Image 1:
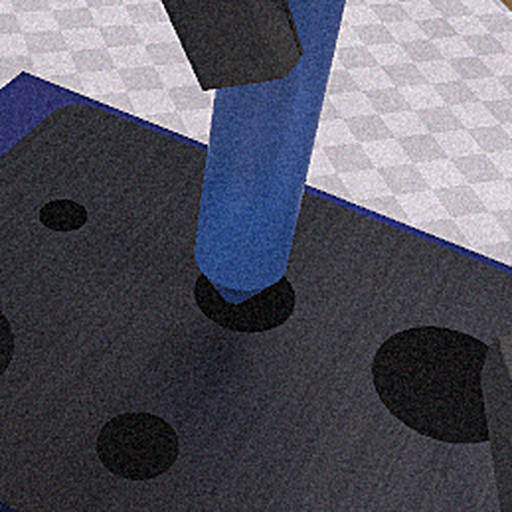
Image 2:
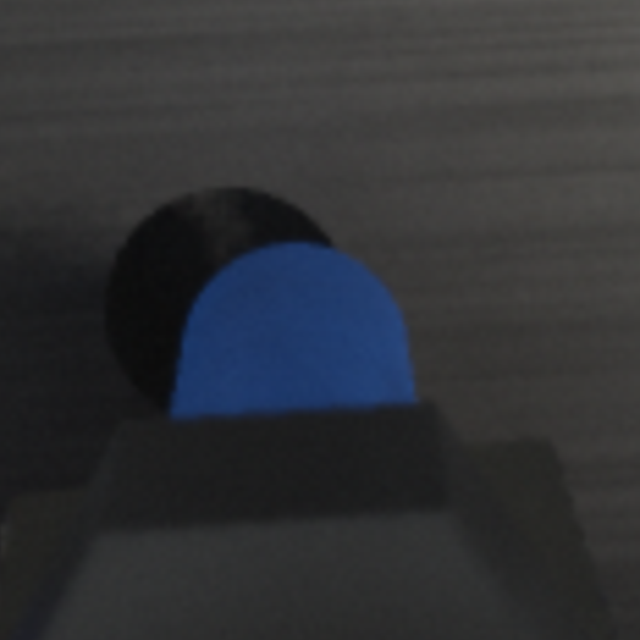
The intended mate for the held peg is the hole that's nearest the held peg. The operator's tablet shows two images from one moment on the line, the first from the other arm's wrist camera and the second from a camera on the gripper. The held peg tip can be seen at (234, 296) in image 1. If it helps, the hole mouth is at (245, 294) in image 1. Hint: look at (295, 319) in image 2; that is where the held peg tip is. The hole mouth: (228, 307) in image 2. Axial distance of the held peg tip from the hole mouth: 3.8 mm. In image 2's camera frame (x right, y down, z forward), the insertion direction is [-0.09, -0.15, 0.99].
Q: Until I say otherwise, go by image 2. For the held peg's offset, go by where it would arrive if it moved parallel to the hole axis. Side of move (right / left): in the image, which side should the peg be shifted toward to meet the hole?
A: Left
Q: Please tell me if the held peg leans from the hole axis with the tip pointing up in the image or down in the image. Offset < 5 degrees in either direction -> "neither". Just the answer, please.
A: neither
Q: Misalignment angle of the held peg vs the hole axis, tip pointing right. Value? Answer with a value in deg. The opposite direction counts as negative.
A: +1
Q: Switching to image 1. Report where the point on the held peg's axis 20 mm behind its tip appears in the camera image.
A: (249, 210)
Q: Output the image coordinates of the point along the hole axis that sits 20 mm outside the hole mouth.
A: (259, 212)
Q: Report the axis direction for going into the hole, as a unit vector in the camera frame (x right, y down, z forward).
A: [-0.11, 0.68, 0.73]
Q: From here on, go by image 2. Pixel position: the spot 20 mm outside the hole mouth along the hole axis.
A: (224, 379)
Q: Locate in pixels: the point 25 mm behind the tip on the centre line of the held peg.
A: (294, 414)
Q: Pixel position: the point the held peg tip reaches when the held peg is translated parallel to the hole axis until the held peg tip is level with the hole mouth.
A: (294, 306)
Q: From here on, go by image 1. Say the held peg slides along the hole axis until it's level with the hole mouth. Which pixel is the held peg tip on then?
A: (231, 311)
